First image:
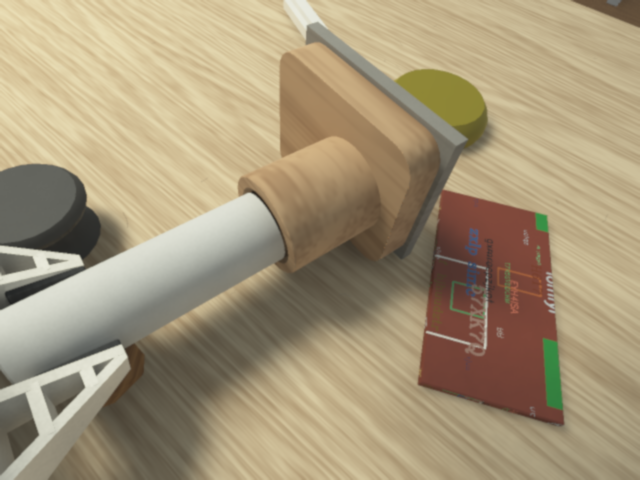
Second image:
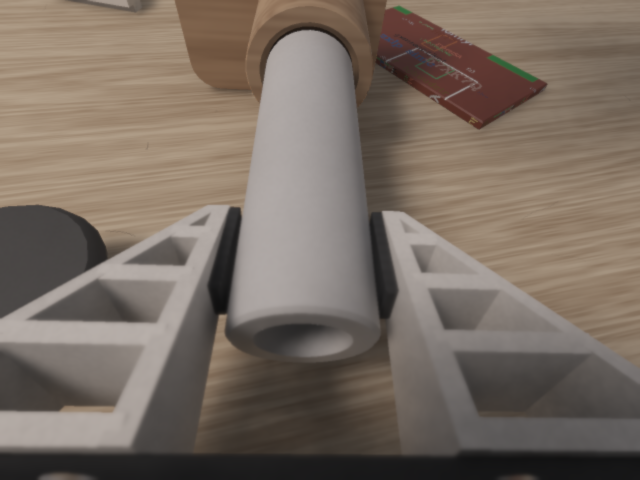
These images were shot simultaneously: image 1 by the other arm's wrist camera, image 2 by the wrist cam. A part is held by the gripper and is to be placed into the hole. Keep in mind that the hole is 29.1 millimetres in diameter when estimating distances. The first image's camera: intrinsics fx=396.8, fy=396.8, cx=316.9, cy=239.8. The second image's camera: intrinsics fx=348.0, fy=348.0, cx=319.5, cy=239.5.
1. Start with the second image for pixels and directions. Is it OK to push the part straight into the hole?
Yes. It's lined up and straight, so guide it straight in.
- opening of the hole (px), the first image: [264, 226]
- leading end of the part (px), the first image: [264, 226]
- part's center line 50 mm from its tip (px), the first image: [140, 291]
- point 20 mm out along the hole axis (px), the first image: [219, 250]
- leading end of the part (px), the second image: [309, 76]
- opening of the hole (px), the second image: [309, 75]
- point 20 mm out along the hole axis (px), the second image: [308, 112]
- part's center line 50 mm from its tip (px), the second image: [306, 185]
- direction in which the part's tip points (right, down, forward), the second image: [0.00, -0.82, 0.57]
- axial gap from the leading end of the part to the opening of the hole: 0.2 mm
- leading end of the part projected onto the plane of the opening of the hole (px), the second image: [309, 75]
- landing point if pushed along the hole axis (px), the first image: [264, 226]
